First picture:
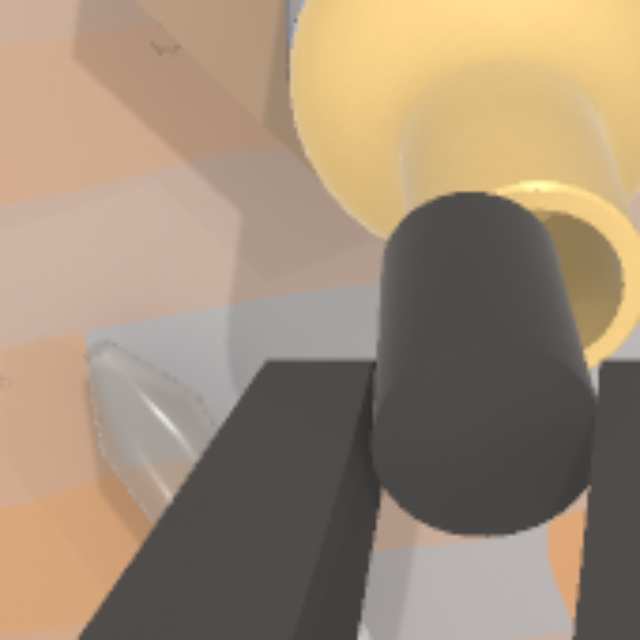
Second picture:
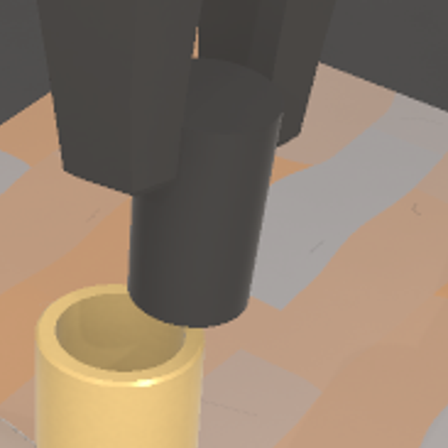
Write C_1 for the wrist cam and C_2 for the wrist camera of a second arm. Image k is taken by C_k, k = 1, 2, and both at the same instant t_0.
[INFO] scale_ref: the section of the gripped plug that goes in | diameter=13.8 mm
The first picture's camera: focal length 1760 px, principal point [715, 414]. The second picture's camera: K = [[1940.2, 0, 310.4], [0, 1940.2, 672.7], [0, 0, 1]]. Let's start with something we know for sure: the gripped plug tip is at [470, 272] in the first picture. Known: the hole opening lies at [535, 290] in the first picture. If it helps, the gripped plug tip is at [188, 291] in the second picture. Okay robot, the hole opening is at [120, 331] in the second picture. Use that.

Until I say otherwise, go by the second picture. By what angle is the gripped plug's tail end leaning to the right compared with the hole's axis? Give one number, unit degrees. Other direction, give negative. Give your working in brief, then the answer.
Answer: Leading end at [188, 291]
20 mm back along its center line: [207, 123]
If it were straight, that would be at [198, 124]
The difference has a component of 8.9 px to the right
At about 10.08 px/mm, that's 8.9 / 10.08 = 0.9 mm
Its tail end leans asin(0.9 / 20) = 3° that way, so its leading end points to the left
Answer: 3
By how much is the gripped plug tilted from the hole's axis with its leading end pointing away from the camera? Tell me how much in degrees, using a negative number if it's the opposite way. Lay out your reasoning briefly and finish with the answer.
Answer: Leading end at [188, 291]
20 mm back along its center line: [207, 123]
If it were straight, that would be at [198, 124]
The difference has a component of 1.2 px further from the camera
At about 5.28 px/mm, that's 1.2 / 5.28 = 0.2 mm
Its tail end leans asin(0.2 / 20) = 1° that way, so its leading end points nearer to the camera
Answer: -1
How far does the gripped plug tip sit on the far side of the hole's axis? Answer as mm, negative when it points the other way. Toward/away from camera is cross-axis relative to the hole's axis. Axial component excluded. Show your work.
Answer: The second picture: leading end at [188, 291], hole at [120, 331]
The first picture: leading end at [470, 272], hole at [535, 290]
Let g be the gap along the axis, d the offset away from the second picture's camera, and s the offset to the right in the second picture
s ≈ 7.0 mm
In the second picture it looks 4.6 mm out along the axis: 0.81 g + 0.59 d - 0.01 s = 4.6
In the first picture it looks -4.3 mm across the axis (right is positive): -0.87 d - 0.49 s = -4.3
Solving: g = 5.0 mm, d = 1.0 mm
Answer: 1.0
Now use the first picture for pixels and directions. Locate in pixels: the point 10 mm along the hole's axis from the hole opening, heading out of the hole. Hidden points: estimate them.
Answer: [551, 357]
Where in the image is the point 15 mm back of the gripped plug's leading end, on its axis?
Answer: [481, 376]
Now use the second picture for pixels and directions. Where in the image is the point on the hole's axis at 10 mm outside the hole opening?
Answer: [123, 253]
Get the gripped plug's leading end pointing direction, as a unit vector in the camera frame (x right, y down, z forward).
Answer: [-0.14, 0.70, 0.70]
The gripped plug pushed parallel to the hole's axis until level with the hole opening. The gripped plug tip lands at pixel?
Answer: [186, 330]
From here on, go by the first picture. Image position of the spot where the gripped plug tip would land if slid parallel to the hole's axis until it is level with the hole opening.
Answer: [465, 239]
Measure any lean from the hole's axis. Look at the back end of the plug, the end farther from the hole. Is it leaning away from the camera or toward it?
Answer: Toward it
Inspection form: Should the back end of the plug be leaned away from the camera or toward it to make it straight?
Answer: The back end should be leaned 2° away from the camera.
